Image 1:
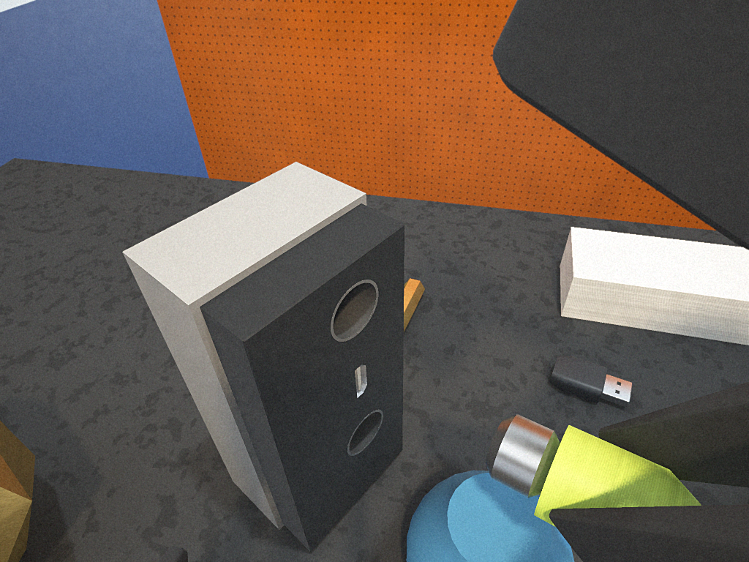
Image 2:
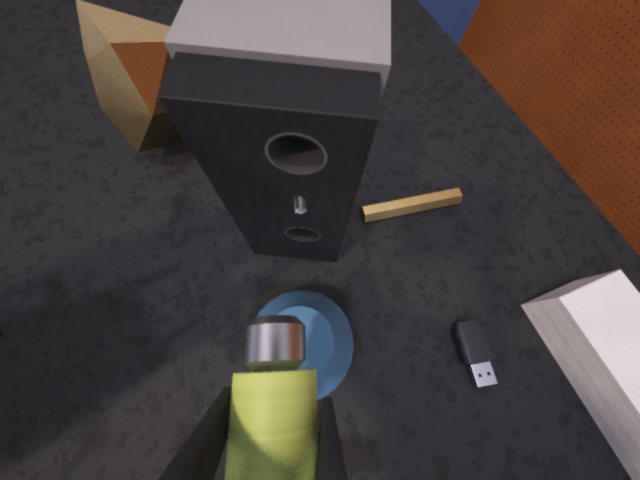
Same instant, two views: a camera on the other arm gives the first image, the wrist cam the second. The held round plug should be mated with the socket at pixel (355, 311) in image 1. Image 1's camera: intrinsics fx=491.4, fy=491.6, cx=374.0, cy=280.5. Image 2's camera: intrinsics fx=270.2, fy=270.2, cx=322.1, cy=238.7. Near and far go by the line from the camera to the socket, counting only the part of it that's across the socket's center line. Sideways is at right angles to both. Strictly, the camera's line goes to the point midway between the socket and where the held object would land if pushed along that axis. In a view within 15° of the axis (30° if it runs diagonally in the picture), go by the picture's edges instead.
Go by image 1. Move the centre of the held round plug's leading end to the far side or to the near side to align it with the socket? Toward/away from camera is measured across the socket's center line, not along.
near side
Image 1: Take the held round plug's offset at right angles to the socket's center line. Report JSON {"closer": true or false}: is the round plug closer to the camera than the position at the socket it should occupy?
{"closer": false}
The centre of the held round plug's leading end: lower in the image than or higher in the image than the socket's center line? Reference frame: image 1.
lower
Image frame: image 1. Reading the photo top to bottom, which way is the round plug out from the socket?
Toward the bottom
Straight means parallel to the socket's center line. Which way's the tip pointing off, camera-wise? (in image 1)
Toward the camera.
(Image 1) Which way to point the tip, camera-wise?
Away from the camera.
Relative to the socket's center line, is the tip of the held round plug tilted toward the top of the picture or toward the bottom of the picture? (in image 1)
down
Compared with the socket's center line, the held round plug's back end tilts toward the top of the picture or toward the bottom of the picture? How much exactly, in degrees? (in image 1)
8° up
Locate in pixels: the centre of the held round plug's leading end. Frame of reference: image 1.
(495, 441)
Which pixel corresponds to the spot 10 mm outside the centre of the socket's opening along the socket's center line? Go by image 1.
(383, 328)
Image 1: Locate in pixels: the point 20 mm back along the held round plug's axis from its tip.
(578, 482)
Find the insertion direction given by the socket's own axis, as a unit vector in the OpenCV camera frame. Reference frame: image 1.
[-0.75, -0.43, 0.51]
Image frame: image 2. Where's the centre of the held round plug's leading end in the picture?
(276, 318)
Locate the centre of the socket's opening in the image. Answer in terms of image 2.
(296, 155)
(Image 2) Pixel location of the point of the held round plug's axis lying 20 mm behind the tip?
(275, 396)
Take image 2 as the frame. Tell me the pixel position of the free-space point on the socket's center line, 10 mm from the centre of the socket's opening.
(291, 183)
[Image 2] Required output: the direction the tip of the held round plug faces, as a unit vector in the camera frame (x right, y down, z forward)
[-0.05, -0.91, 0.41]
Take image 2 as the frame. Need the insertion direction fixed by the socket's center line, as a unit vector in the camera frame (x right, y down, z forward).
[0.09, -0.92, 0.37]
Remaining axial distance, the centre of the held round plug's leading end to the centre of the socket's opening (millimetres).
46.7 mm
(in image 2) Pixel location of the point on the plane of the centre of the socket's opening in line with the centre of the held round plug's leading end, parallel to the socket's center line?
(297, 183)
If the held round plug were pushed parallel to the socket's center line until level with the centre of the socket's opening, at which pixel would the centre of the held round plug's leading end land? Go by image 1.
(357, 348)
